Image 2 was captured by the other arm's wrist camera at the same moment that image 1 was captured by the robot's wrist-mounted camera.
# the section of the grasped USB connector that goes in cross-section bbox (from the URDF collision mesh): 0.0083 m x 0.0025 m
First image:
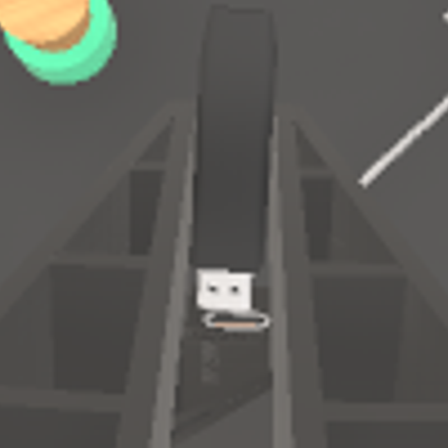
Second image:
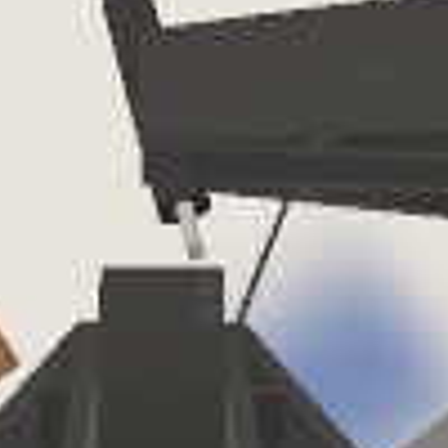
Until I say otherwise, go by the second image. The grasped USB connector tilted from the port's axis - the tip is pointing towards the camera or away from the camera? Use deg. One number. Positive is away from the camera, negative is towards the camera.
-1

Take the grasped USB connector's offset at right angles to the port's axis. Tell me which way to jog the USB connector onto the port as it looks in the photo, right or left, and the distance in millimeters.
Left, 2.8 millimeters

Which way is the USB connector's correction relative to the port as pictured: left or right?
Left

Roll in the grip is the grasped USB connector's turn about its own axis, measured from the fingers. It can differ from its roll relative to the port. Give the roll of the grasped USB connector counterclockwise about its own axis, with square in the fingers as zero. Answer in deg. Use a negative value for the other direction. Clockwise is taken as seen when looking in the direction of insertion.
-5

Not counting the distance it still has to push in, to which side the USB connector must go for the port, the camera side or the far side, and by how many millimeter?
To the far side, 2.1 mm.

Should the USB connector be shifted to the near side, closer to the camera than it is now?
No

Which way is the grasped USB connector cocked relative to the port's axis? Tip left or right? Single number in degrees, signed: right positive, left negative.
15
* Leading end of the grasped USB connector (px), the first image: [223, 307]
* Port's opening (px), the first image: [236, 320]
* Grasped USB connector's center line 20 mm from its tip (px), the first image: [231, 185]
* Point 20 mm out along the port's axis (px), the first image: [241, 211]
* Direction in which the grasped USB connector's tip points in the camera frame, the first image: [-0.06, 1.00, 0.03]
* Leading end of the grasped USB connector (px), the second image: [196, 252]
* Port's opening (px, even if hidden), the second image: [177, 282]
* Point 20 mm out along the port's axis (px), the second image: [177, 157]
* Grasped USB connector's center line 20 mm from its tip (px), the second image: [163, 132]
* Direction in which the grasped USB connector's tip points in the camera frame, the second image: [0.25, 0.91, -0.34]
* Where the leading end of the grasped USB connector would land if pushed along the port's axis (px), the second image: [196, 278]
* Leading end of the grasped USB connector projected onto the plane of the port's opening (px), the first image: [222, 328]

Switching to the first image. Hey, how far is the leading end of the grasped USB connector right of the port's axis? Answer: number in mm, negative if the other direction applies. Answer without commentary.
-2.1

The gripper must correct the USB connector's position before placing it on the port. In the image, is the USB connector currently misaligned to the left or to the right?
To the left
